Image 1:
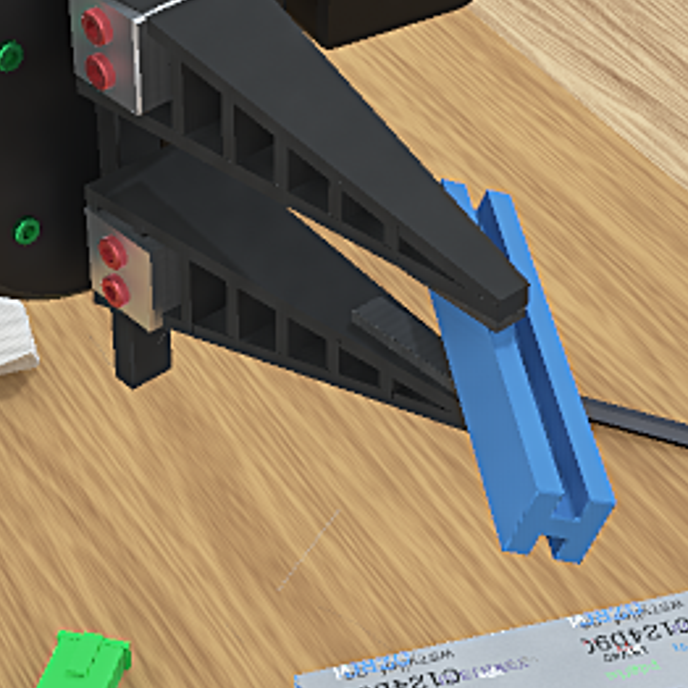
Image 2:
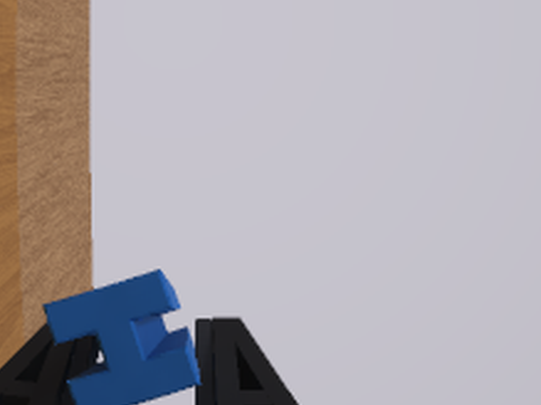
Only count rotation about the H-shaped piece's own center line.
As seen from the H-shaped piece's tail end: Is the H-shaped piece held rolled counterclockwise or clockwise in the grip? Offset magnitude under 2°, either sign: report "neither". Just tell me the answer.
counterclockwise

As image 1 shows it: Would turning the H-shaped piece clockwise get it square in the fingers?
no

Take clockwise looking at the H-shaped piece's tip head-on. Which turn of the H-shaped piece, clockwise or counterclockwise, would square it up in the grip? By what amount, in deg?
counterclockwise, 20°
